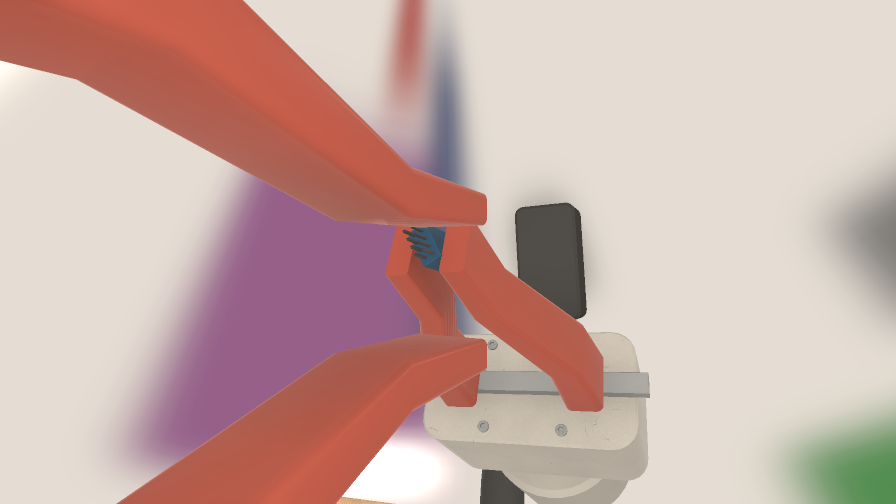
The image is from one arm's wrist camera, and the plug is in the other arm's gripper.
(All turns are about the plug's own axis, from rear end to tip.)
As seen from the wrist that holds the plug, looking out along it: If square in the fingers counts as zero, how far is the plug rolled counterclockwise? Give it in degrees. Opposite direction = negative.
-27.3
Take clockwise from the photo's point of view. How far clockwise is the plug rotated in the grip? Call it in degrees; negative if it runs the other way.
-27.3
